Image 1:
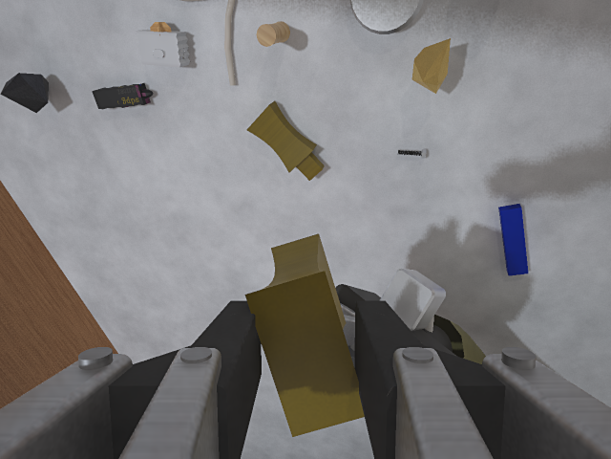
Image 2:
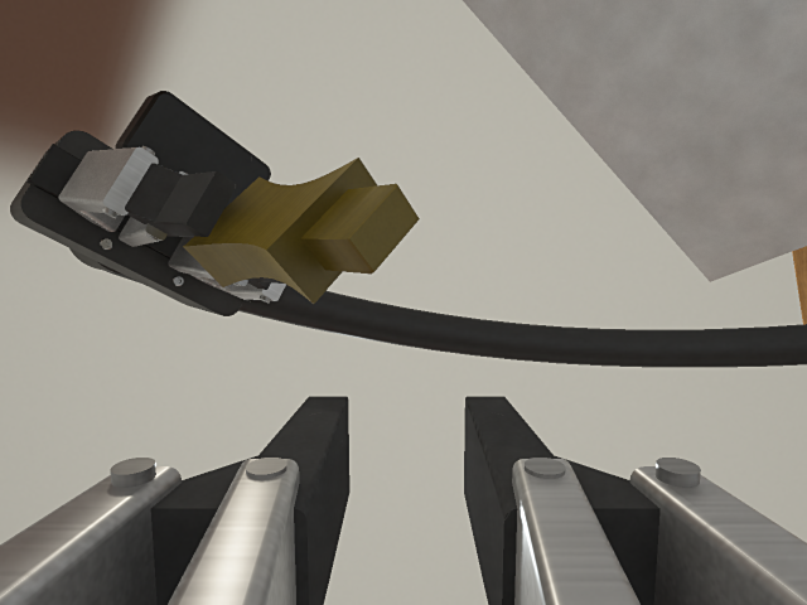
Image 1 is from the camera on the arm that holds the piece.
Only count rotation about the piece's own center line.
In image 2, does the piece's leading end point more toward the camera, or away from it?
Toward
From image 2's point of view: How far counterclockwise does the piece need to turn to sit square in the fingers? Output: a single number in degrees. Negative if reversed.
17
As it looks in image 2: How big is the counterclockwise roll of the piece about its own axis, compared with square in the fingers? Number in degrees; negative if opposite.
-17
